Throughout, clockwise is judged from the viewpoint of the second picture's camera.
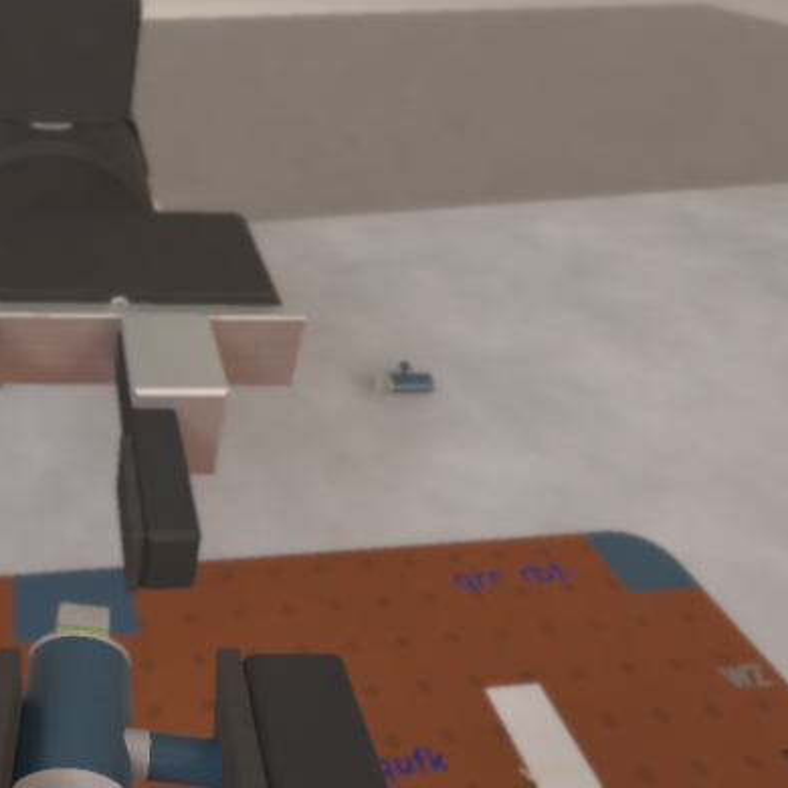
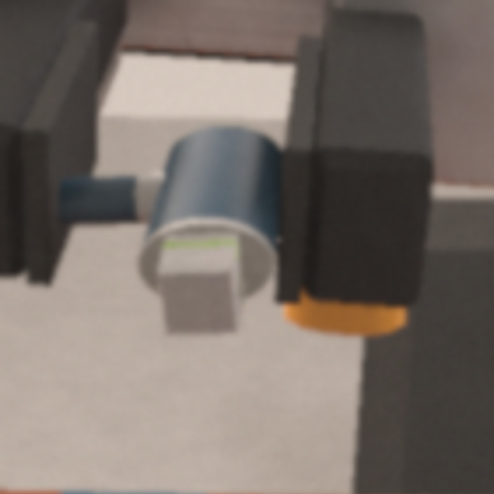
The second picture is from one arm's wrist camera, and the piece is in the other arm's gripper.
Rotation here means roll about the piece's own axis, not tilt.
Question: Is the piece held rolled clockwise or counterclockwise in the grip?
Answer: counterclockwise
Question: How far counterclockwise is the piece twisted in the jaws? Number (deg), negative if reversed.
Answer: 7
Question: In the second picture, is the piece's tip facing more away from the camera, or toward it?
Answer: toward
